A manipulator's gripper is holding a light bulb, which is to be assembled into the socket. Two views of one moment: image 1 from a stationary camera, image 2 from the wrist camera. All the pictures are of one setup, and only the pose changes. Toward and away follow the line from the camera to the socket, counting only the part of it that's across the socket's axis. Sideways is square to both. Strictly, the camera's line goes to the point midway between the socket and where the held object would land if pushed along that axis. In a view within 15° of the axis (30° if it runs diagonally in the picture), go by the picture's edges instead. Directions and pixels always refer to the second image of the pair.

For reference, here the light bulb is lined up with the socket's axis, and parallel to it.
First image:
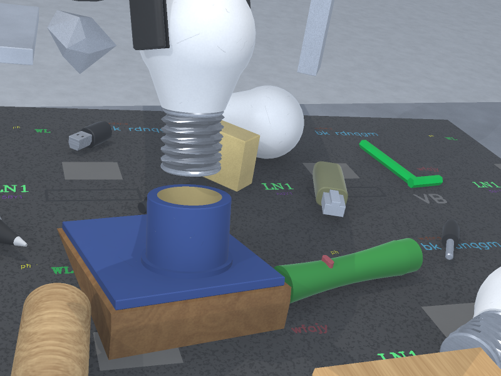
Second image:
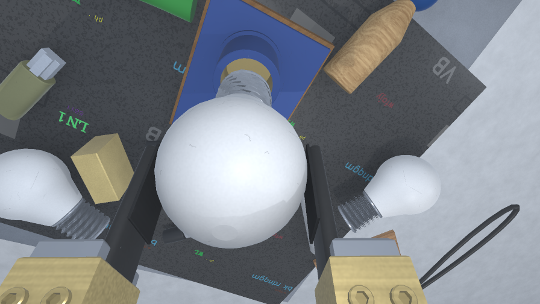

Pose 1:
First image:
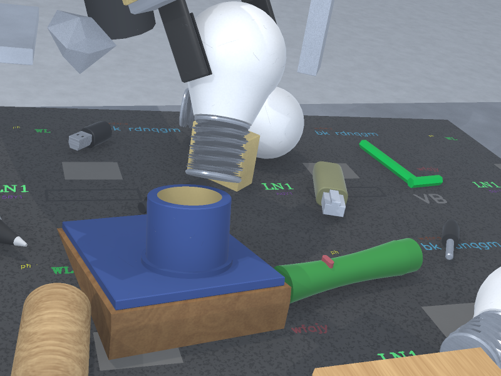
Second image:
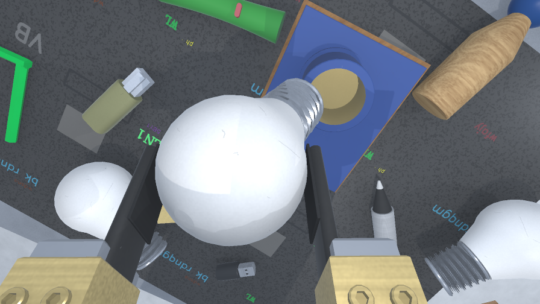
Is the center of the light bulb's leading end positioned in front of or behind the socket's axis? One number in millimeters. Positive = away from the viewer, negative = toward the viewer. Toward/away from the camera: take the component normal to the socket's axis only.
+1.3
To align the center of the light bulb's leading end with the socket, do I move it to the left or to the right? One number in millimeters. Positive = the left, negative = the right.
-17.3

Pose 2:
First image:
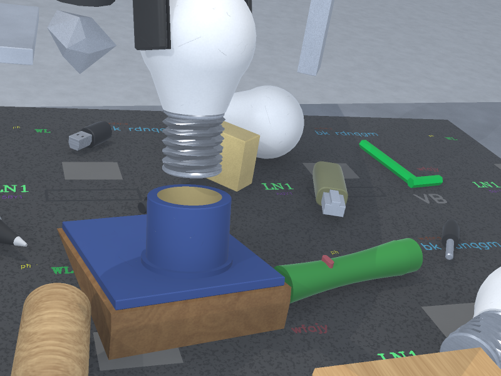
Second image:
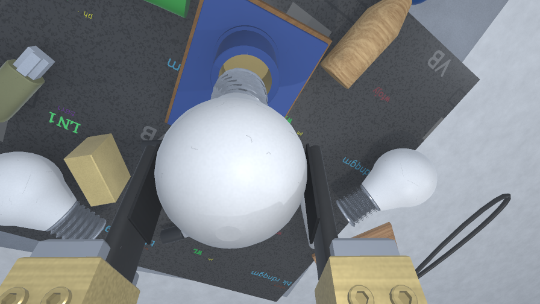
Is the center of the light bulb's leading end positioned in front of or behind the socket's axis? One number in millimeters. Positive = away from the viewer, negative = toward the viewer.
+1.5
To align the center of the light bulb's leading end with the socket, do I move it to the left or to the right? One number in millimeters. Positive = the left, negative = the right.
-2.0

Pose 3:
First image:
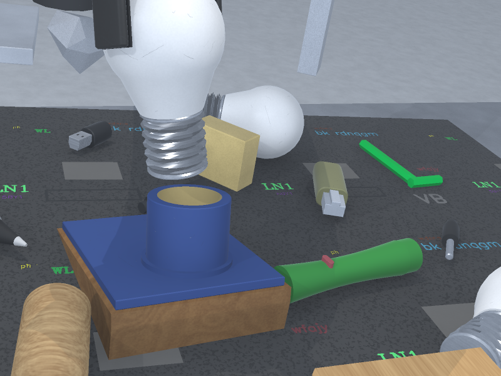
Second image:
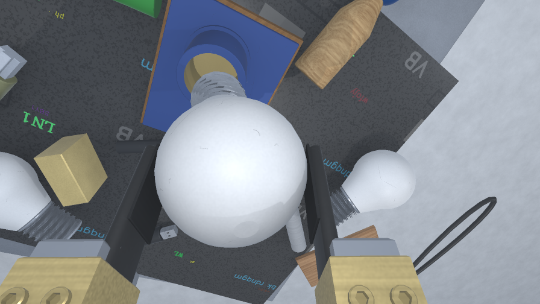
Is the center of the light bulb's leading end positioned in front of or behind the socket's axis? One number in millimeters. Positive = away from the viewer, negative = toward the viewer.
+1.2
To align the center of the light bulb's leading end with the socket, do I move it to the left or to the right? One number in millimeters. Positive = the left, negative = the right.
+5.4

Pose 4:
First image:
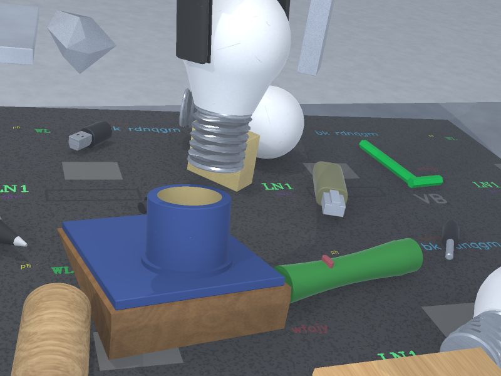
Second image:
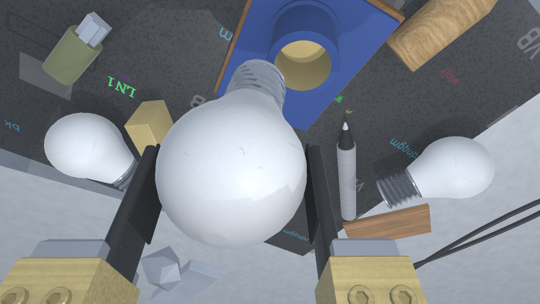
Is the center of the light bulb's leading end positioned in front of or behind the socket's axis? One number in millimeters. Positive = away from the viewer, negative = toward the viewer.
+5.1
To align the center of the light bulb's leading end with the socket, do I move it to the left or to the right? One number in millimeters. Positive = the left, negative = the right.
-19.3
